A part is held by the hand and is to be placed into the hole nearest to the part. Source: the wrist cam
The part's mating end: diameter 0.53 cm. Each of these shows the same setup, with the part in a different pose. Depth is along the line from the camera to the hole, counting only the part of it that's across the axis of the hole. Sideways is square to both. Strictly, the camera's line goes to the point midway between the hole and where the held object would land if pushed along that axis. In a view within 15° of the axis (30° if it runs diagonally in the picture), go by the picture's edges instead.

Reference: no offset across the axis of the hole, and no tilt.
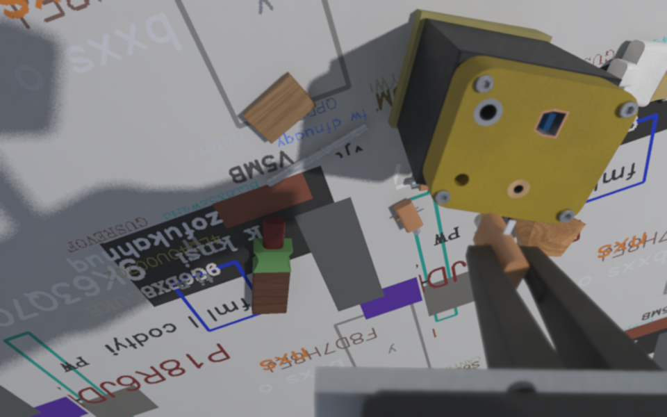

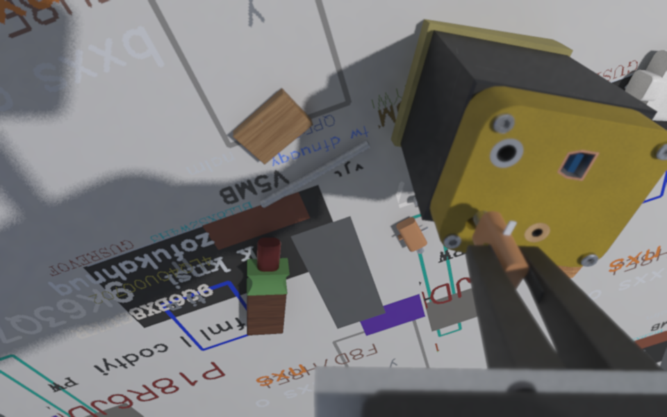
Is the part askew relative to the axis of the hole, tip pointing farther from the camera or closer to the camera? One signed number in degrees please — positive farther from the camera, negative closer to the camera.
-2

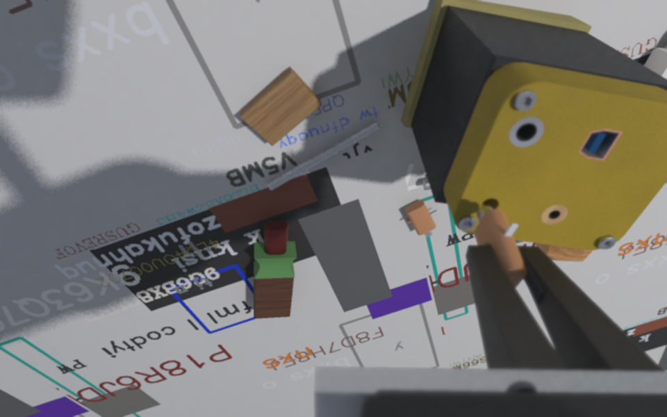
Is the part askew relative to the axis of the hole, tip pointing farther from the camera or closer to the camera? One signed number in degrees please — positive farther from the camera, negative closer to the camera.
-5

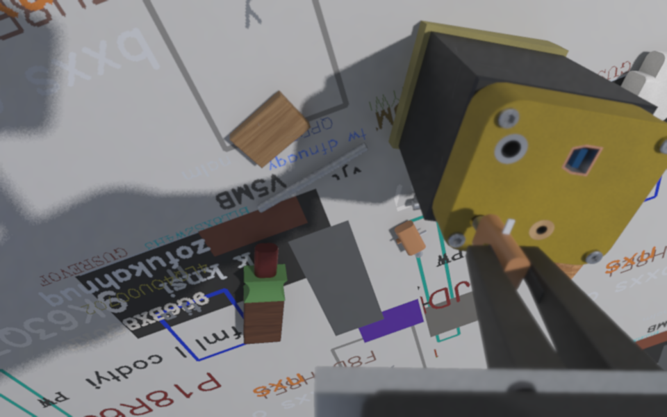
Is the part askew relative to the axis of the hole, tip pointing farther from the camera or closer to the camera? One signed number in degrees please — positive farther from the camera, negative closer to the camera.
4
